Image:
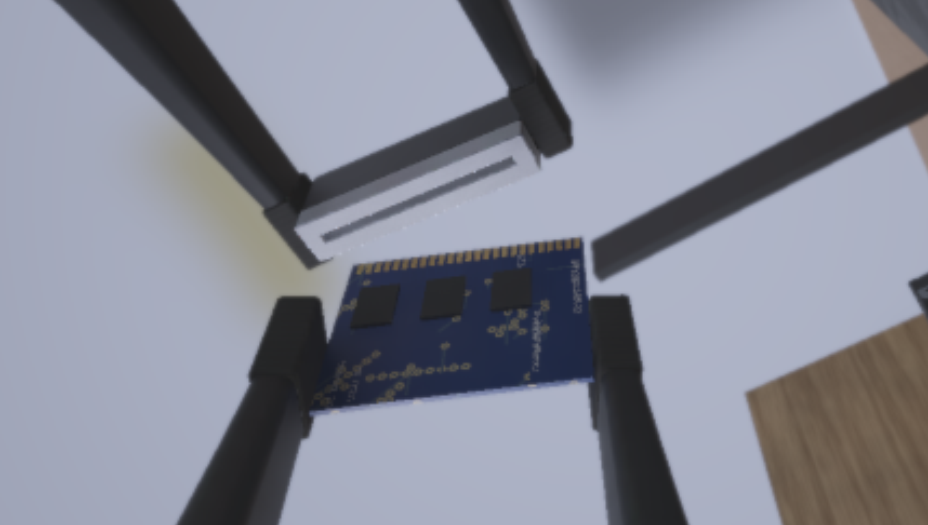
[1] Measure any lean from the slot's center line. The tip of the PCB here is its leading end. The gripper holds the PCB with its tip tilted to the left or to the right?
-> The tip is tilted to the right.

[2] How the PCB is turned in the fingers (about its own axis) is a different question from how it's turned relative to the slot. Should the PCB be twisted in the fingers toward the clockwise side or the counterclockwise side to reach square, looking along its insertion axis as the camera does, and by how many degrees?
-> the clockwise side, 10 degrees

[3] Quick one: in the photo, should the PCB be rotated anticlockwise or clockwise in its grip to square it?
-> It should be rotated clockwise in its grip.

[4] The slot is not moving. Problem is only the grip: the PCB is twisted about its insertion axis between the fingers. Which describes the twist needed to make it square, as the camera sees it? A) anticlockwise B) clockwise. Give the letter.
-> B

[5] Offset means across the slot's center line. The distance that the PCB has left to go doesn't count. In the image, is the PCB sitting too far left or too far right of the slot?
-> Right

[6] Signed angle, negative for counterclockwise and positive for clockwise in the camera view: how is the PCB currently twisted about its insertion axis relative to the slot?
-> 17°
